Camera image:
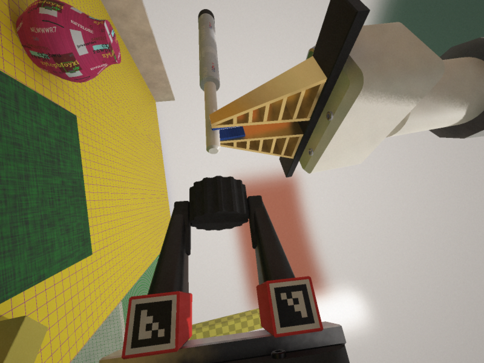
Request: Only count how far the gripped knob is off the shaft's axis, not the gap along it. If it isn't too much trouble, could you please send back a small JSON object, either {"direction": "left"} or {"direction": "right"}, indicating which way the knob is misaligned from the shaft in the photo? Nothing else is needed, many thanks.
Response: {"direction": "right"}

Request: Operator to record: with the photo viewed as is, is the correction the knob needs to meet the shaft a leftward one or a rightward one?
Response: Leftward

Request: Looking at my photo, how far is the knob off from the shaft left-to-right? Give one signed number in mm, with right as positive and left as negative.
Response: +1.2 mm
